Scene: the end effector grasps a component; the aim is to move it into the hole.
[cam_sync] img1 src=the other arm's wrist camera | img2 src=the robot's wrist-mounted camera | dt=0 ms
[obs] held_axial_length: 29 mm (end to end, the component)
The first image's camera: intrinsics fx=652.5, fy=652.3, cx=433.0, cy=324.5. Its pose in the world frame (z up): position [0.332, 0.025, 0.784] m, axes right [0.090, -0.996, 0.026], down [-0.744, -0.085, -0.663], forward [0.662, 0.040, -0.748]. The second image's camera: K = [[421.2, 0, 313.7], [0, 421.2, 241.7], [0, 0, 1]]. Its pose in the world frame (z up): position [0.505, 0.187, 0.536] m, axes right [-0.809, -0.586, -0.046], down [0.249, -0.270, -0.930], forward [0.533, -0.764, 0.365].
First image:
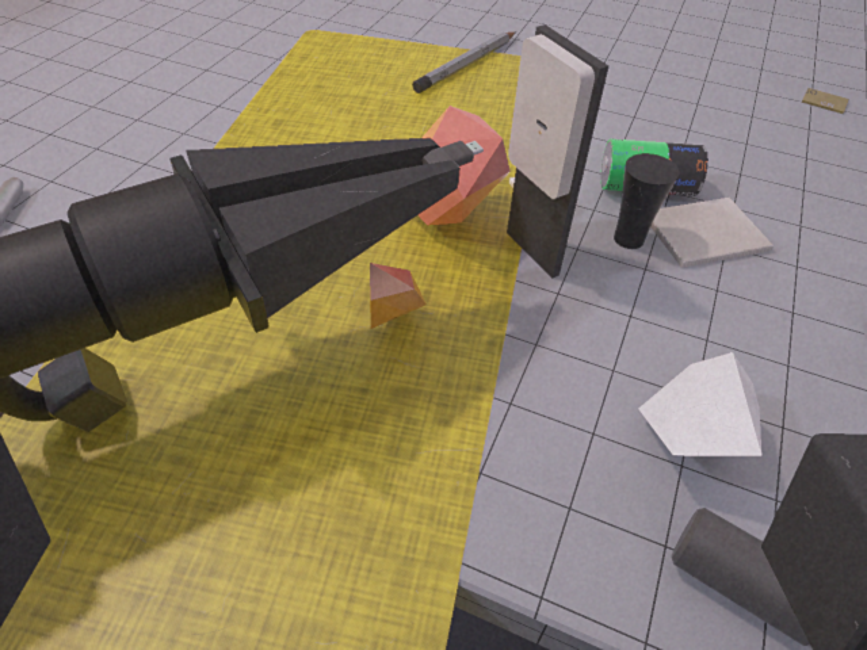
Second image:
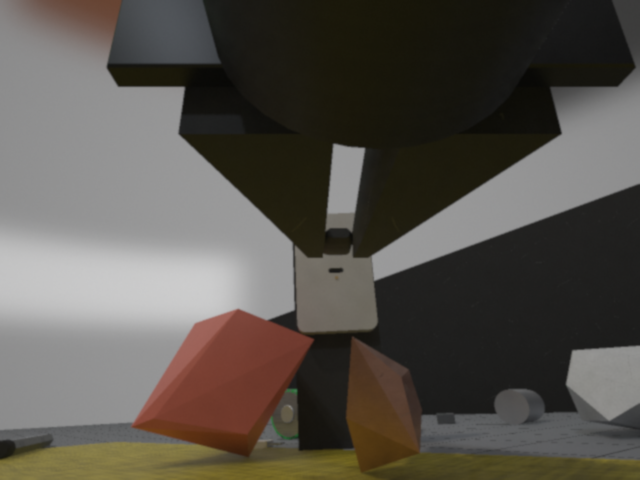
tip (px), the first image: (479, 146)
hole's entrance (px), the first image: (541, 124)
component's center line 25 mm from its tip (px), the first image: (434, 162)
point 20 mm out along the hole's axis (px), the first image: (508, 135)
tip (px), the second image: (335, 253)
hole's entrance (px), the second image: (336, 270)
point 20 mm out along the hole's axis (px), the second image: (337, 258)
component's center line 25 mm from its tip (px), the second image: (338, 235)
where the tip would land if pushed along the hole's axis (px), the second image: (332, 274)
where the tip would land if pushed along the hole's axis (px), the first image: (538, 127)
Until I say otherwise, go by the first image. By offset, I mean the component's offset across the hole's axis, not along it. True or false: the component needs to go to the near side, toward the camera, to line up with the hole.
True
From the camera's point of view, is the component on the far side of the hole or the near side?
The far side
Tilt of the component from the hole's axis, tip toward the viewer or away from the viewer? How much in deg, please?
toward, 1.6°
